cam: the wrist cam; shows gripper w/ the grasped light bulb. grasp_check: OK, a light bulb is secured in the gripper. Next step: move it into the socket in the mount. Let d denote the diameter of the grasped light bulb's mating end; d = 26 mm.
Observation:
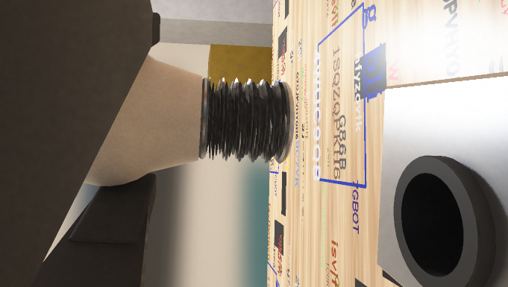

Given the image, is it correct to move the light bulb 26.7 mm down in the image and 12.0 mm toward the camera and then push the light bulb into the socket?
Yes. It's already straight, so go ahead.
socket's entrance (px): (428,222)
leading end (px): (284,122)
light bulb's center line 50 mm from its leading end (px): (121,114)
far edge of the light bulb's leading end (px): (276,125)
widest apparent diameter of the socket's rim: 105 px
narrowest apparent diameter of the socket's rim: 60 px
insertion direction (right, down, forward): [1.00, 0.05, 0.02]
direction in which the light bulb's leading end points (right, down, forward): [1.00, 0.05, 0.02]
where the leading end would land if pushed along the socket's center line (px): (400,127)
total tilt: 0 degrees
